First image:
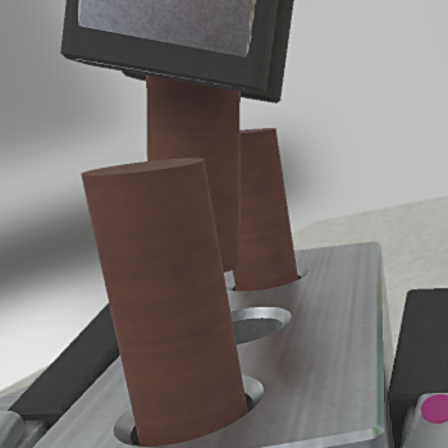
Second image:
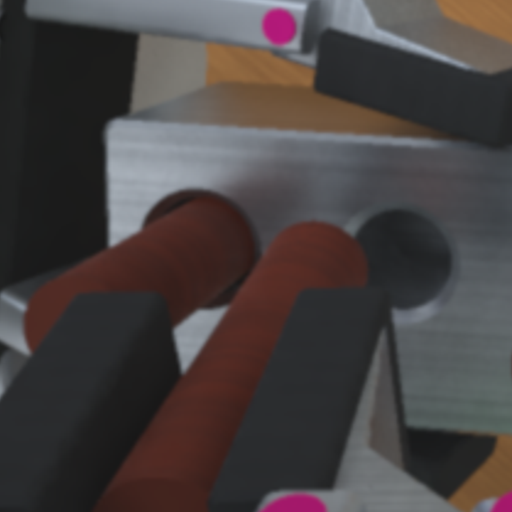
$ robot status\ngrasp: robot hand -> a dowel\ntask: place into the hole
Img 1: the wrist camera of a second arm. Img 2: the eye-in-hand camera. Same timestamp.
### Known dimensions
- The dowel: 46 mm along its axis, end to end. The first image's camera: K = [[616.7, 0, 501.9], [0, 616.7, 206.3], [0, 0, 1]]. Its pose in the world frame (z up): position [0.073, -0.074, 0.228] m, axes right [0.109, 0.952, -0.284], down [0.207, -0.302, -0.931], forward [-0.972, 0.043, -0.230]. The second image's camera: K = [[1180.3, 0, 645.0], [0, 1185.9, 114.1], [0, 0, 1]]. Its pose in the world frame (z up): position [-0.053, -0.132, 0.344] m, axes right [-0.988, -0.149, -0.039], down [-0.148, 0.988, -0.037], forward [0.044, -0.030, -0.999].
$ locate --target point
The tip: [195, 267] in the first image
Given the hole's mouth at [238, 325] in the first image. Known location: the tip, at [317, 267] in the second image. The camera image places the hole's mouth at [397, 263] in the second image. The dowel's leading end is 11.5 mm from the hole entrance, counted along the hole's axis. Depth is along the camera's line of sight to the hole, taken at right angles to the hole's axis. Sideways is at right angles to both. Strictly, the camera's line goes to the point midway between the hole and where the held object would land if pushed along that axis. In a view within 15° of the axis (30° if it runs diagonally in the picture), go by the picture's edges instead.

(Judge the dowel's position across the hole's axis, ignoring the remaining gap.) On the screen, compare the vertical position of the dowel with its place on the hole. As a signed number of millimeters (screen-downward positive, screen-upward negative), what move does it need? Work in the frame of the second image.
+3.0 mm
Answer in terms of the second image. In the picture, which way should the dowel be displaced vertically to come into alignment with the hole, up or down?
Down
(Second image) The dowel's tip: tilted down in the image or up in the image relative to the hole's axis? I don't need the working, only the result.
up
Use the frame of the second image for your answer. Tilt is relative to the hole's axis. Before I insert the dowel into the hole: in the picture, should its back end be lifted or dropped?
Lifted
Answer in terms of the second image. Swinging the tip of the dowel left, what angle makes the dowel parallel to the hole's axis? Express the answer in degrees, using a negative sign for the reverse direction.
-5
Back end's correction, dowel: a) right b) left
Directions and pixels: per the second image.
b
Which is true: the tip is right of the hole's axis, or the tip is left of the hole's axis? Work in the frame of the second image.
left
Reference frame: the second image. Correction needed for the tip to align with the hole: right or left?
right
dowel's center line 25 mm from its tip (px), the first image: [194, 85]
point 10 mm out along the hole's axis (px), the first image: [227, 263]
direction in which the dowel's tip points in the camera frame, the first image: [-0.05, 0.99, 0.10]
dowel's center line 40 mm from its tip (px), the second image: [193, 489]
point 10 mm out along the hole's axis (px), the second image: [373, 290]
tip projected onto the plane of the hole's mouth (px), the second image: [349, 238]
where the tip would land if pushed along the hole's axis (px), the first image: [209, 344]
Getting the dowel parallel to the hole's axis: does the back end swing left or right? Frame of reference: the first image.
left
